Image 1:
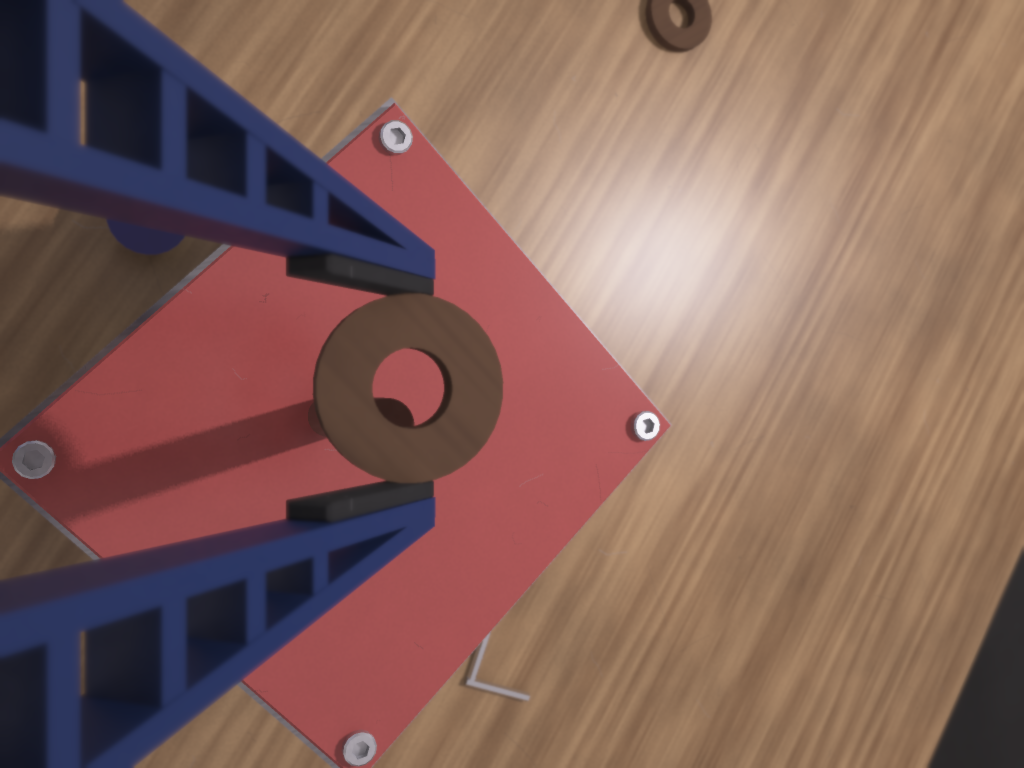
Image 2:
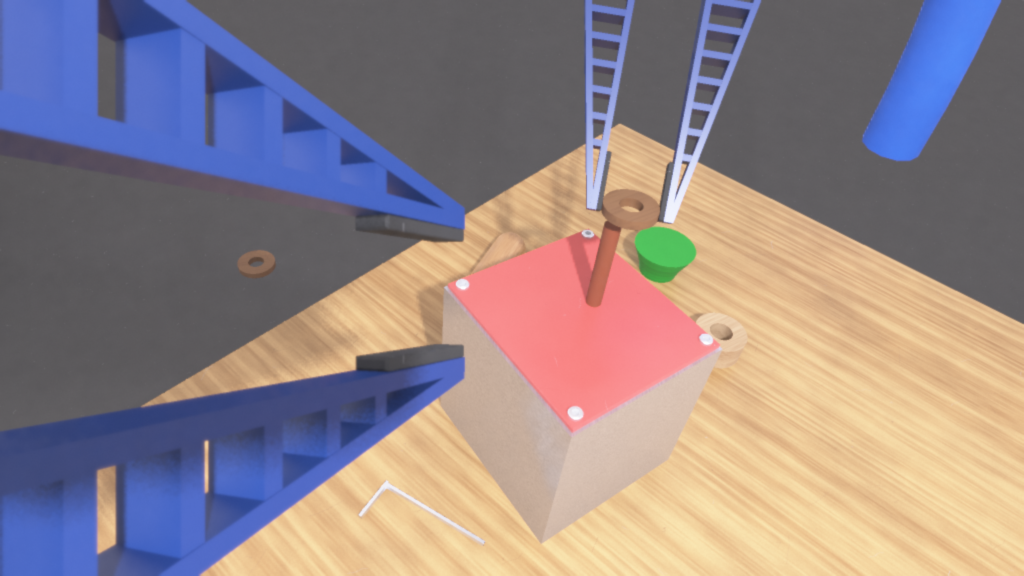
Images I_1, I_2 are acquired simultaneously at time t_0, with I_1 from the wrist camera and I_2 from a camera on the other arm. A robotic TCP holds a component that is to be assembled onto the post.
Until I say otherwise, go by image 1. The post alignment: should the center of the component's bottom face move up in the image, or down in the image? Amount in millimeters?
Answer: 5.8 mm down
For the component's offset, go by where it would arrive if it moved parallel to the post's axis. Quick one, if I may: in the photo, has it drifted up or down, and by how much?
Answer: Up, 5.8 mm
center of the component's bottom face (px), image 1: (405, 387)
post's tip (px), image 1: (387, 425)
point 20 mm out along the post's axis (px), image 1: (423, 432)
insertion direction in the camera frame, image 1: [-0.36, 0.00, 0.93]
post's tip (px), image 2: (613, 225)
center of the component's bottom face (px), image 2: (629, 213)
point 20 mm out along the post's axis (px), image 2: (622, 190)
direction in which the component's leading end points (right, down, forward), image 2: [-0.09, 0.74, 0.66]
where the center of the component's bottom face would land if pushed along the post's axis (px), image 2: (625, 228)
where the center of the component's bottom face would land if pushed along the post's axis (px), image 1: (391, 387)
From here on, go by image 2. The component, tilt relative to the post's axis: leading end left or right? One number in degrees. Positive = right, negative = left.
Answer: 1
